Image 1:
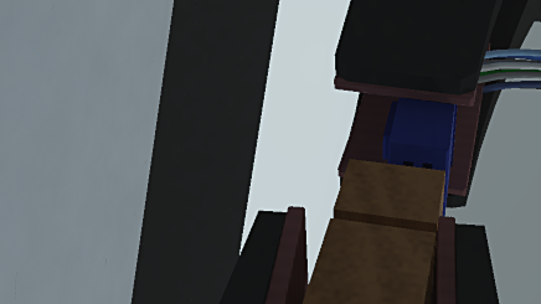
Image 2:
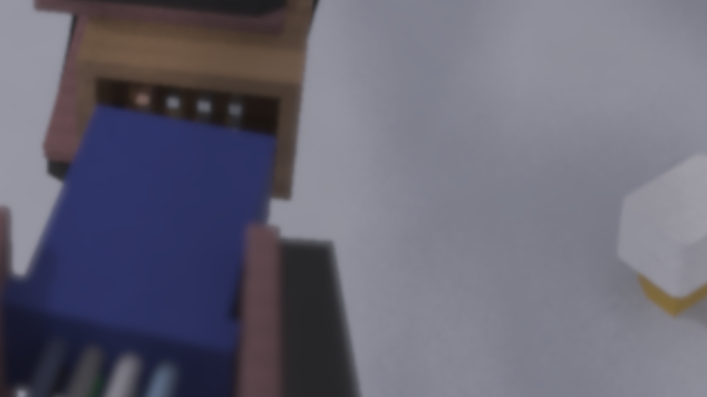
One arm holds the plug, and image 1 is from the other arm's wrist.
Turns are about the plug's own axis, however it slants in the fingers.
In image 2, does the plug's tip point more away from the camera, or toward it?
Away
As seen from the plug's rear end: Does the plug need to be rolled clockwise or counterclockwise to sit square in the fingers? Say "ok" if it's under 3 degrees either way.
ok
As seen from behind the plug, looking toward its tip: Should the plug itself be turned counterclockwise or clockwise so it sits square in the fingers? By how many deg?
Clockwise, 0.3 degrees
